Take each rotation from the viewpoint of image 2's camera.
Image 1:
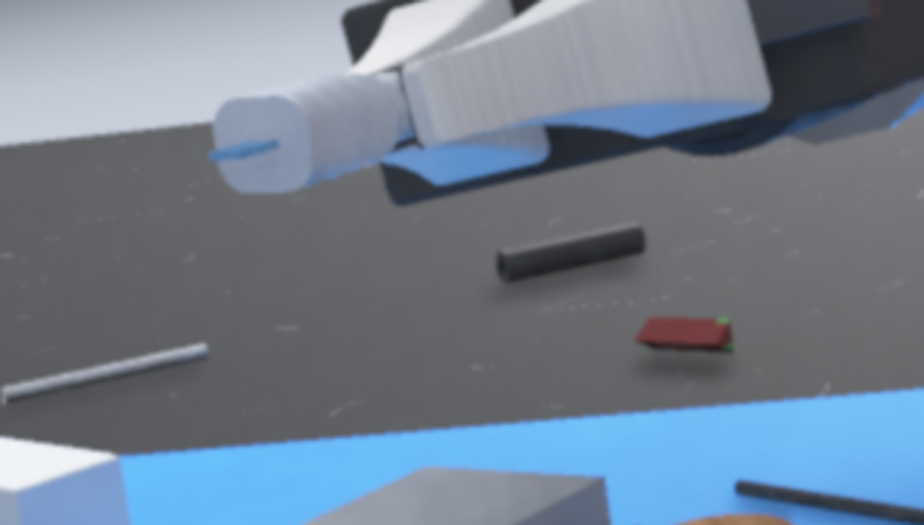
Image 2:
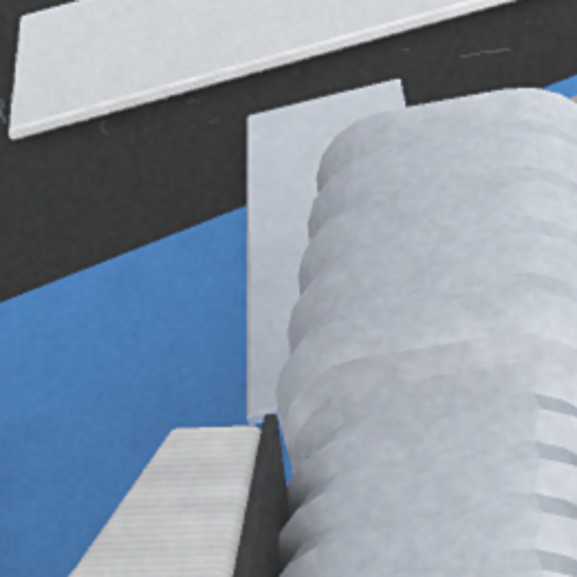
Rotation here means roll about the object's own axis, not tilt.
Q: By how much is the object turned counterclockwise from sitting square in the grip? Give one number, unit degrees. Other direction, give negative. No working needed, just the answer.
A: +9
